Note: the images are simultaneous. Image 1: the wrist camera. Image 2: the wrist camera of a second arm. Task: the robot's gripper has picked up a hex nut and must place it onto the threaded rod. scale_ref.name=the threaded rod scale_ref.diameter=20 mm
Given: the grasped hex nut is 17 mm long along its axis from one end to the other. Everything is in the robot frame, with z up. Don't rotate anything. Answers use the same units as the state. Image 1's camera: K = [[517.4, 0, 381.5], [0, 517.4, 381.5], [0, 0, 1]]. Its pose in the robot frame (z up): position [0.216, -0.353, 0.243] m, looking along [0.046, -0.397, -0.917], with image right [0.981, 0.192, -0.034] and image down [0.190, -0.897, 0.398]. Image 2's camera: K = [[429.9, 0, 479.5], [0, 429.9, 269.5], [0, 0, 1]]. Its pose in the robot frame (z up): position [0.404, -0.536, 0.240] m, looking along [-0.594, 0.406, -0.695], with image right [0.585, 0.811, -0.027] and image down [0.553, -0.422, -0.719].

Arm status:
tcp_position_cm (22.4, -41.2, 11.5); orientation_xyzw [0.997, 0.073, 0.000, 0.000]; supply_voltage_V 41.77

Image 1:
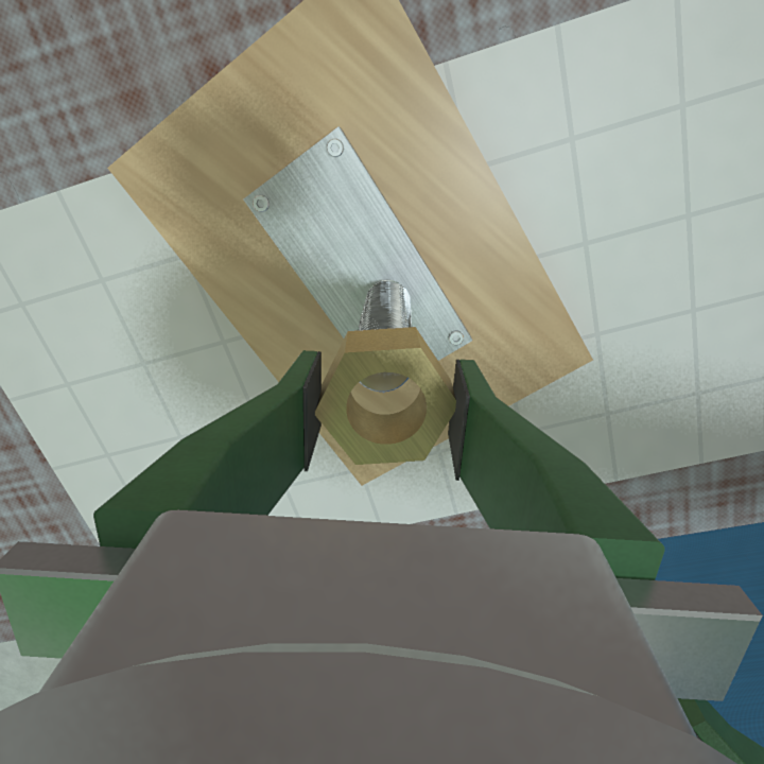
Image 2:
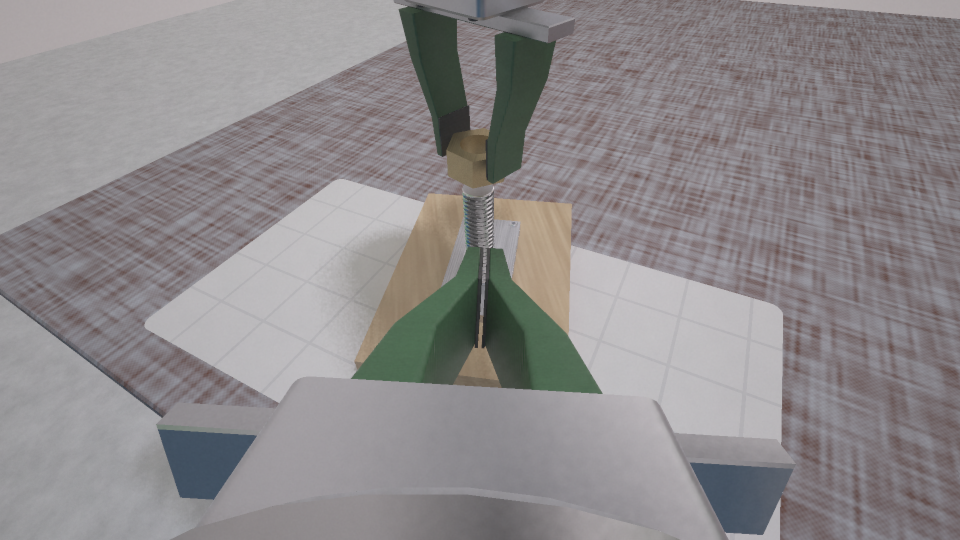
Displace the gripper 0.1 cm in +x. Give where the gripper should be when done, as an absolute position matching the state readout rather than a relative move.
(22.5, -41.2, 11.5)
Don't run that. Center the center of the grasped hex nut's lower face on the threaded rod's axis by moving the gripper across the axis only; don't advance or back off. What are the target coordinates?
(22.3, -41.2, 11.5)
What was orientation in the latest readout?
[0.997, 0.073, 0.000, 0.000]
